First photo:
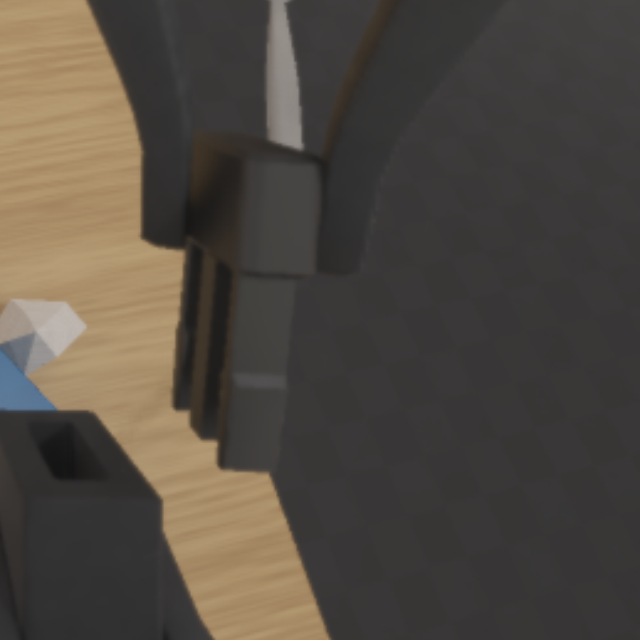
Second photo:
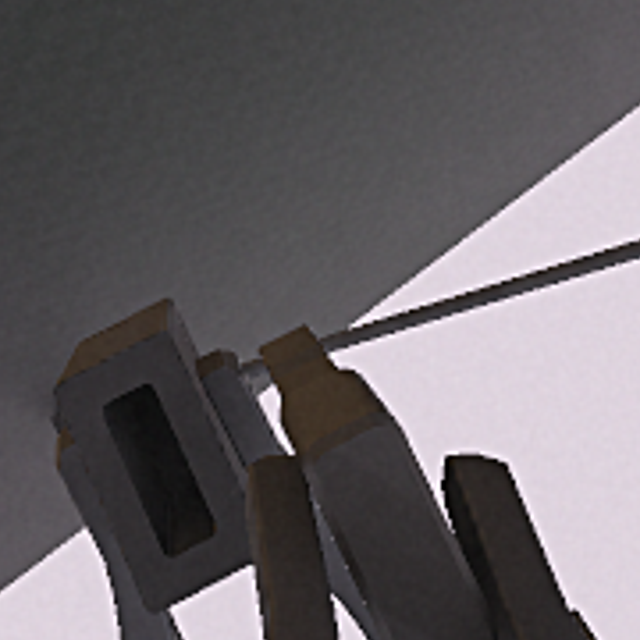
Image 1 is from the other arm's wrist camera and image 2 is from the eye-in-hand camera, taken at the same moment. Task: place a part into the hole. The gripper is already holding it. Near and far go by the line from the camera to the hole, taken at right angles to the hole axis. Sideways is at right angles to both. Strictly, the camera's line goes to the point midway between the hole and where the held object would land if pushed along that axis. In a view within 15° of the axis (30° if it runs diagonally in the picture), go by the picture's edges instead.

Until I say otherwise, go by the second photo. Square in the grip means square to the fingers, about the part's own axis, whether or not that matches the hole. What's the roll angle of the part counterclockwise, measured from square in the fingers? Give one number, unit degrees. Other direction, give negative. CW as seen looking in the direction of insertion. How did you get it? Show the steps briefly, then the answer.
Across its leading end, its midline runs from (286, 413) to (336, 387)
Square in the fingers, that would run from (283, 400) to (340, 400)
So it's rolled about 25° counterclockwise
Answer: 25

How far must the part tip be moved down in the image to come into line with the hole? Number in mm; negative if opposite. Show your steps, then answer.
Leading end at (311, 400), hole at (158, 469)
Gap along the axis ≈ 2.4 mm
Pushed straight in, it lands at (310, 396)
Its miss has a component of 75.3 px up in the image
Scale that way ≈ 8.02 px/mm
Offset = 75.3 / 8.02 = 9.4 mm
Answer: 9.4

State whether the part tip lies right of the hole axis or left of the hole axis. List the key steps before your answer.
Leading end at (311, 400), hole at (158, 469)
Gap along the axis ≈ 2.4 mm
Pushed straight in, it lands at (310, 396)
Its miss has a component of 153.6 px right
Scale that way ≈ 7.32 px/mm
Offset = 153.6 / 7.32 = 21.0 mm
Answer: Right

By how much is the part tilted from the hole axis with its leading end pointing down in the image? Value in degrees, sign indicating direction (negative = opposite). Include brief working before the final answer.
Leading end at (311, 400)
30 mm back along its center line: (365, 491)
If it were straight, that would be at (341, 462)
The difference has a component of 28.8 px down in the image
At about 10.19 px/mm, that's 28.8 / 10.19 = 2.8 mm
Its tail end leans asin(2.8 / 30) = 5° that way, so its leading end points up in the image
Answer: -5

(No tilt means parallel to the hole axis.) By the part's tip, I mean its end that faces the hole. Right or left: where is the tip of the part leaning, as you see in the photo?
left
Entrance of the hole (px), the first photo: (64, 448)
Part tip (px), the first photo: (219, 436)
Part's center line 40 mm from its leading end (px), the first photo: (244, 173)
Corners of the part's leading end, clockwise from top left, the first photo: (170, 404), (218, 407), (277, 473), (221, 470)
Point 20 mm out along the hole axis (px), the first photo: (64, 315)
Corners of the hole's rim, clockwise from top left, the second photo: (98, 407), (150, 380), (220, 533), (166, 561)
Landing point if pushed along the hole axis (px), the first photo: (219, 452)

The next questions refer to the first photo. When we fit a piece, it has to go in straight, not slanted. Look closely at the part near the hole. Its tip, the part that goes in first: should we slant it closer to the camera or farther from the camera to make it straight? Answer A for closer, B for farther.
A
